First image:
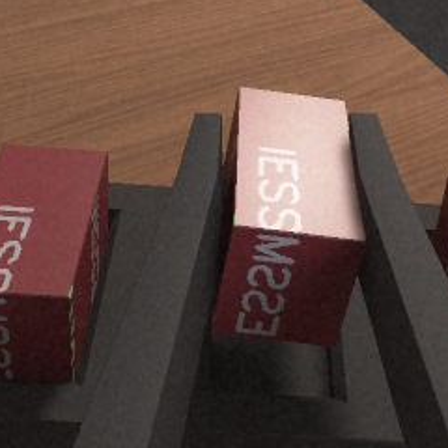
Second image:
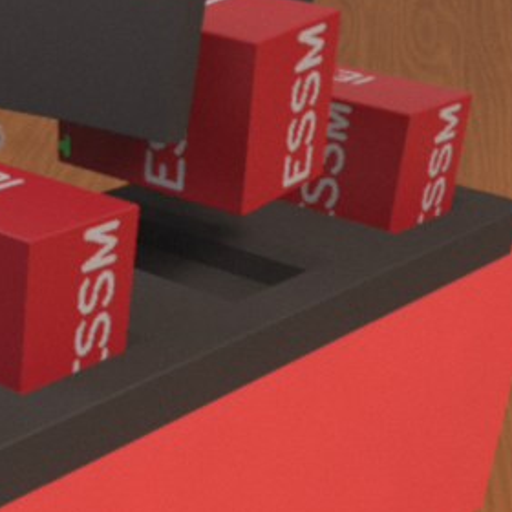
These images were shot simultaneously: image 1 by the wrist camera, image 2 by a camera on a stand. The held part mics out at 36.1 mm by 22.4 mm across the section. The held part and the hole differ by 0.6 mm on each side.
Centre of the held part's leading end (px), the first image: (271, 256)
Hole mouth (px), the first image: (271, 298)
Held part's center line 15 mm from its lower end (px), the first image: (285, 200)
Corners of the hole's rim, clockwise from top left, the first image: (219, 222), (323, 229), (335, 391), (208, 383)
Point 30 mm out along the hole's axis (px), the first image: (285, 188)
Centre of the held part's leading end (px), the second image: (187, 168)
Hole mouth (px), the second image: (178, 246)
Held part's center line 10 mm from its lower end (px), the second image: (191, 108)
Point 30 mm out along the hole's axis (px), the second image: (199, 62)
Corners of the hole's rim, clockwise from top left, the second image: (46, 233), (133, 204), (314, 260), (231, 295)
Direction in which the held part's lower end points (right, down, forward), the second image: [0.02, 0.84, 0.54]
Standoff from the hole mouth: 12.7 mm
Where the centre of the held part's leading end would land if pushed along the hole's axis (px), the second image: (178, 243)
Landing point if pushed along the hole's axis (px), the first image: (266, 301)
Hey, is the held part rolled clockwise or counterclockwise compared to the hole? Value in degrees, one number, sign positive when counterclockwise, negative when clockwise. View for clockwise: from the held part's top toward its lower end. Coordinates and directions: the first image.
0
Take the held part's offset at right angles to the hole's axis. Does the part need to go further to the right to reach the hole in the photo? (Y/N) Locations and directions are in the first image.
Y
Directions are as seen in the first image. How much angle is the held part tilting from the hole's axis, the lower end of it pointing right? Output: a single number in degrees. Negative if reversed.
-5
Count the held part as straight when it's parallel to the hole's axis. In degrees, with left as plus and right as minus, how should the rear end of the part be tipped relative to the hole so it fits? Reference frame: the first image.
+5°
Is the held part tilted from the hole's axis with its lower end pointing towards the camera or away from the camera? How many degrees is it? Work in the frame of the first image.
1° towards
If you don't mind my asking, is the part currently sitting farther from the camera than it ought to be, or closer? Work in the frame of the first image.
closer
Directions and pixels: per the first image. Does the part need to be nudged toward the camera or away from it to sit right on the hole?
Away from it
